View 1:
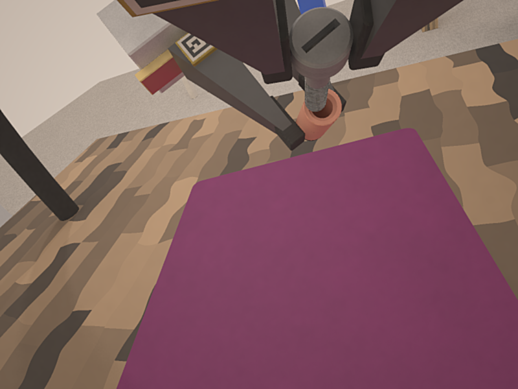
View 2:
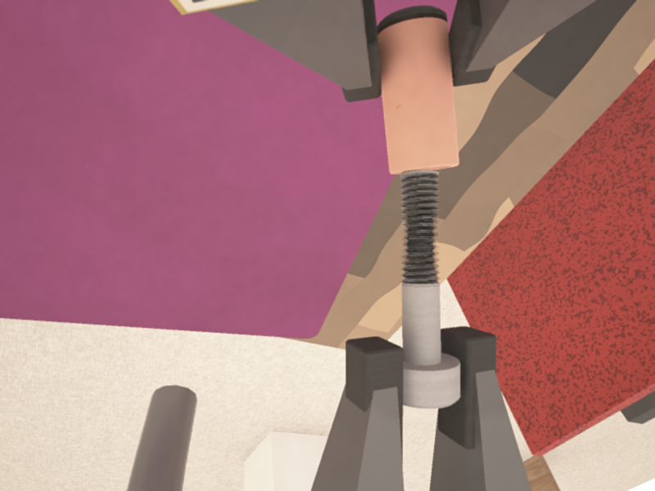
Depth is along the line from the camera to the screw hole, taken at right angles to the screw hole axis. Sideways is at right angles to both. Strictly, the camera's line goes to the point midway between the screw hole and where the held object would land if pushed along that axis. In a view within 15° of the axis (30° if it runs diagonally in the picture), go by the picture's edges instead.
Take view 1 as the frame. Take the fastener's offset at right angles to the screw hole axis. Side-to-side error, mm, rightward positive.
-4.0 mm

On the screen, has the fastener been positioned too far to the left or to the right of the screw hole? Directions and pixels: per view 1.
It has been positioned too far to the left.

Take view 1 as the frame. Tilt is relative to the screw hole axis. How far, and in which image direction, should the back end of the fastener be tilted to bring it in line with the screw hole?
8° to the right
